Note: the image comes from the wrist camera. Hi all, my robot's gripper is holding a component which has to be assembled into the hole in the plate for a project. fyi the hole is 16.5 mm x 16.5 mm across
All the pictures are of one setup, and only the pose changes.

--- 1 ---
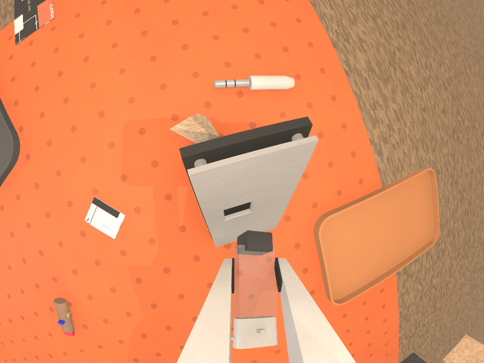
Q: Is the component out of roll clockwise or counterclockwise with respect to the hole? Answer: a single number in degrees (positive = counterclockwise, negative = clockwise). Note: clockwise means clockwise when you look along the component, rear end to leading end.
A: -21.0
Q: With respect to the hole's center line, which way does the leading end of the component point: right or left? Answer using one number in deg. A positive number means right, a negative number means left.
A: 18.3
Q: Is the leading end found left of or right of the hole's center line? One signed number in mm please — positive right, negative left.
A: 4.0
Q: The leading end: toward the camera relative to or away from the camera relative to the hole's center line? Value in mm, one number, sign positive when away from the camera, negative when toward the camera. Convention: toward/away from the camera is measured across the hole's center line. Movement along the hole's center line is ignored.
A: 4.8
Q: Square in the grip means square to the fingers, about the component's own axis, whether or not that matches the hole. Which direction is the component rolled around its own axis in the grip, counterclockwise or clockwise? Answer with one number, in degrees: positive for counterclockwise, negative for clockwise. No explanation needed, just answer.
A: -21.0
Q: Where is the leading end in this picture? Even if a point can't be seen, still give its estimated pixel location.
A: (254, 234)
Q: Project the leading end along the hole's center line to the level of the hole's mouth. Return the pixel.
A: (245, 211)
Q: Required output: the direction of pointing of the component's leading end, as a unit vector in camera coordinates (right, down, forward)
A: [0.00, -0.90, 0.44]

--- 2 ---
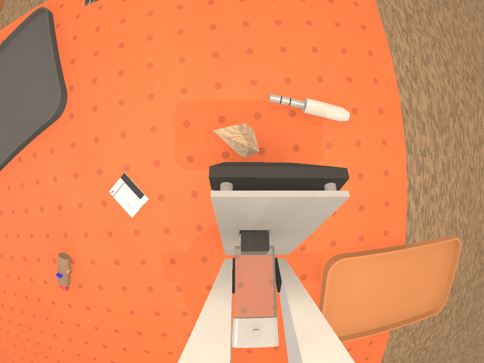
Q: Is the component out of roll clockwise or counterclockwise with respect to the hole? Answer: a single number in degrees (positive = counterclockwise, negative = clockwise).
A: 0.0
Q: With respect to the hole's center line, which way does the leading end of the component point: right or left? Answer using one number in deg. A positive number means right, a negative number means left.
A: 0.0
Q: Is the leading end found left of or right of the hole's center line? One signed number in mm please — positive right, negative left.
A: 0.0
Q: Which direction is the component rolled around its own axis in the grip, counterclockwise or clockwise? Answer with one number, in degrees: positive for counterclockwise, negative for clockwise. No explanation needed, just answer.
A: 0.0
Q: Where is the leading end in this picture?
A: (254, 234)
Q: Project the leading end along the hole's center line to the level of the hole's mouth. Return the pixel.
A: (254, 234)
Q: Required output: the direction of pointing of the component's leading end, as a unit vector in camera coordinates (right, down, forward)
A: [0.00, -0.90, 0.44]

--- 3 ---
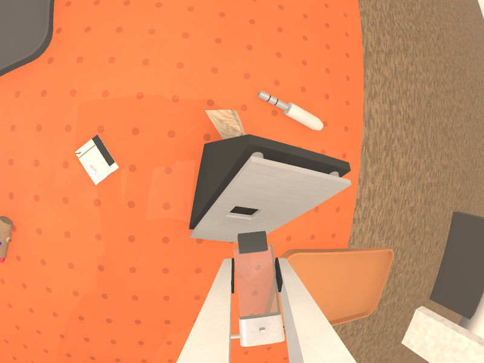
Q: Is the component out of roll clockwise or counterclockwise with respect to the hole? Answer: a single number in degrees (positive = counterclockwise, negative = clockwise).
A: 21.0
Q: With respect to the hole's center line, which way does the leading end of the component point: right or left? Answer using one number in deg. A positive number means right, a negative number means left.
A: -5.3
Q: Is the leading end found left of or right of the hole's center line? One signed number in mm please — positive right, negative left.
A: 3.5
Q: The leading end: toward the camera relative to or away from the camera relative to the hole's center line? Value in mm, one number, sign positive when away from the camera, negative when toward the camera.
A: -3.1
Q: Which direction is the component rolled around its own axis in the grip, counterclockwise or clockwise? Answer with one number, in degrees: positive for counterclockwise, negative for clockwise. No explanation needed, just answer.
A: -0.5
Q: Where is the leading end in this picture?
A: (250, 233)
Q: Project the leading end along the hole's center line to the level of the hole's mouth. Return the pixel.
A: (250, 211)
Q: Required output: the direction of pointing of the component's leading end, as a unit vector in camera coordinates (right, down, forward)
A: [-0.10, -0.94, 0.31]

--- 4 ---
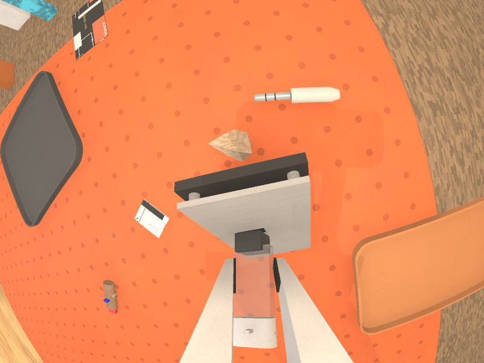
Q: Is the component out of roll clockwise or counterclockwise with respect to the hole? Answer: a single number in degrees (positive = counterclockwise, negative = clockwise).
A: 10.5
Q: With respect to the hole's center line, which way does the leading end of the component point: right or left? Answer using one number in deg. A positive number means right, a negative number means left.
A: 5.4
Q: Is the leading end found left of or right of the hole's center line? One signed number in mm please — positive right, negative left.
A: 0.4
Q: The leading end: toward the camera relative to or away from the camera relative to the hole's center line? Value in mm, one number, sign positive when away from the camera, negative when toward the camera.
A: -3.2
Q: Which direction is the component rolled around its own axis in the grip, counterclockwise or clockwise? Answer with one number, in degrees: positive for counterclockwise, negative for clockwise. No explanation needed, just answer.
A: 26.6
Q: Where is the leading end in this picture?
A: (252, 234)
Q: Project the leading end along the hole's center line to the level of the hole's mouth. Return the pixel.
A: (252, 233)
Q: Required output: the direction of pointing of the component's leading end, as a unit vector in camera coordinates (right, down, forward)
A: [0.00, -0.90, 0.44]
